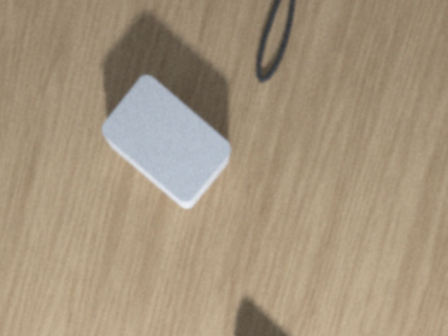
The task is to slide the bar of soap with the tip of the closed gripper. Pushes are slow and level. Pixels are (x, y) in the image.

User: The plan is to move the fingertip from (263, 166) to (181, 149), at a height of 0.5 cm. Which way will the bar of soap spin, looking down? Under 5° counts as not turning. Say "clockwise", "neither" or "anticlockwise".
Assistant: neither
